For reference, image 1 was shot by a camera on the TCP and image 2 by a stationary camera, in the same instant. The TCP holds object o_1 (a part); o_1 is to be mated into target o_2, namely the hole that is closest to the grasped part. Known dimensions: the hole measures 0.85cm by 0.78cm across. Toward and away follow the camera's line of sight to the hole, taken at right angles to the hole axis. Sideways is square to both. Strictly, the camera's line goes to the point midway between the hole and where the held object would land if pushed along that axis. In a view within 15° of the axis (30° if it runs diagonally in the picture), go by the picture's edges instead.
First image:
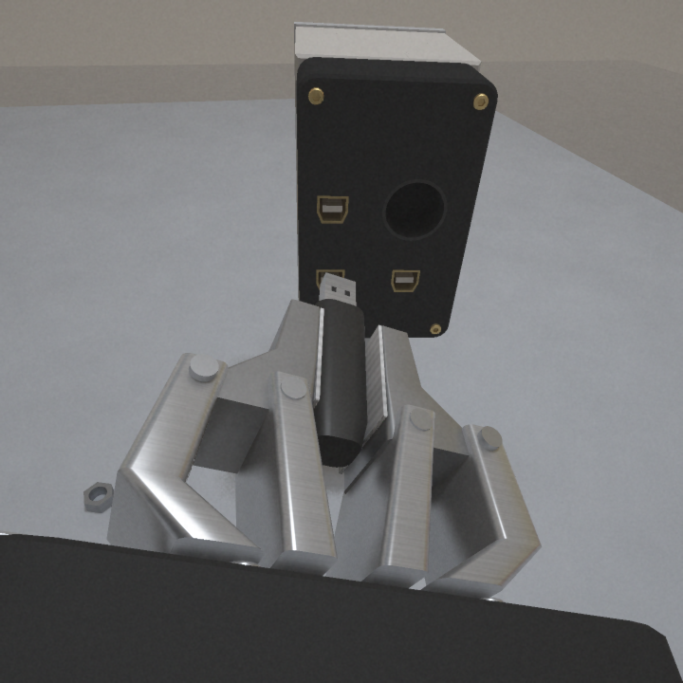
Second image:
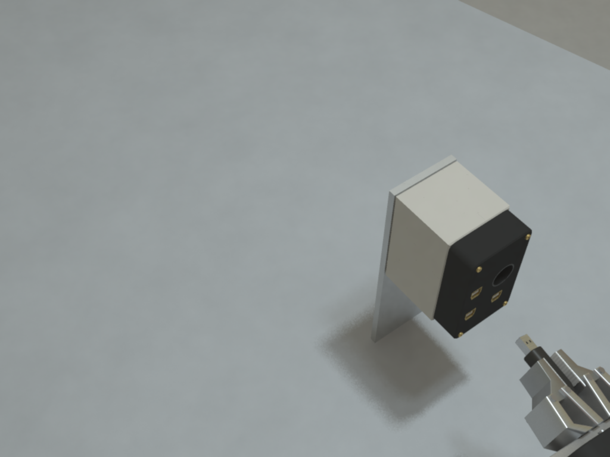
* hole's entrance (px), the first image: (332, 209)
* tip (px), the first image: (335, 286)
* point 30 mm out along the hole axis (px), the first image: (337, 256)
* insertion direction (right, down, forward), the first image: [-0.07, -0.63, 0.77]
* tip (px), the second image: (520, 338)
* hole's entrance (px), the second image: (476, 293)
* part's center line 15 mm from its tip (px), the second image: (534, 355)
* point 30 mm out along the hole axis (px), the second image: (506, 322)
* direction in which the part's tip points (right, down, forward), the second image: [-0.54, -0.73, 0.43]
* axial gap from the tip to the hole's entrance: 44 mm
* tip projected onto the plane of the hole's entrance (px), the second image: (474, 295)
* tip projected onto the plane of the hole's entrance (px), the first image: (328, 211)

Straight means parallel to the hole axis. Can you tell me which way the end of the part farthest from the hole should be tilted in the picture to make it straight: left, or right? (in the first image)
Right

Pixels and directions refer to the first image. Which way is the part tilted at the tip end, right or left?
Right

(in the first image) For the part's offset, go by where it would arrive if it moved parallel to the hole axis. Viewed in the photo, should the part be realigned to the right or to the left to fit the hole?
Right

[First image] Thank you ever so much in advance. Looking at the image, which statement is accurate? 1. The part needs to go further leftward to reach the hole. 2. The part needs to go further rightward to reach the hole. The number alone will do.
2

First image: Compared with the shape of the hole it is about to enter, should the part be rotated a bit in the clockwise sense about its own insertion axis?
No

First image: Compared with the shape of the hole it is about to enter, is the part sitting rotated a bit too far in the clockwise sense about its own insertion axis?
Yes

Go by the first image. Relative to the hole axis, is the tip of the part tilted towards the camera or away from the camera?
towards

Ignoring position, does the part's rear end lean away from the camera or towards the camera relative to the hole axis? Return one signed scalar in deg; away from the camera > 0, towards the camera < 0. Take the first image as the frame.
7

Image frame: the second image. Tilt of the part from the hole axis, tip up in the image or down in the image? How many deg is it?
up, 7°
